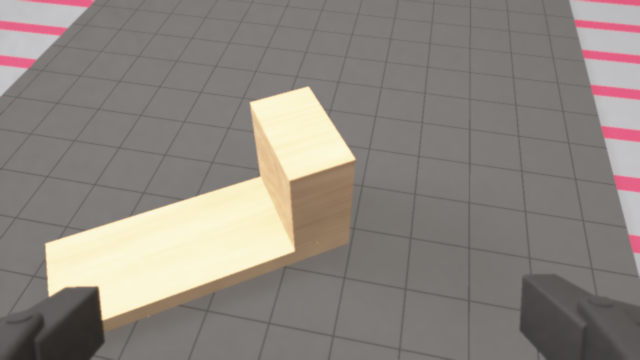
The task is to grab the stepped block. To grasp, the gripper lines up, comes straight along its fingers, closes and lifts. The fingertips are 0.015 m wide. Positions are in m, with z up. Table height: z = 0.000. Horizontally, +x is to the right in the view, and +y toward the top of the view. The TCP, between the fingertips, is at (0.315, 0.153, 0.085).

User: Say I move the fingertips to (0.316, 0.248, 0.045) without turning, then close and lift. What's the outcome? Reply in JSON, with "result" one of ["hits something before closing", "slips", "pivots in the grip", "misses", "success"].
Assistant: {"result": "success"}
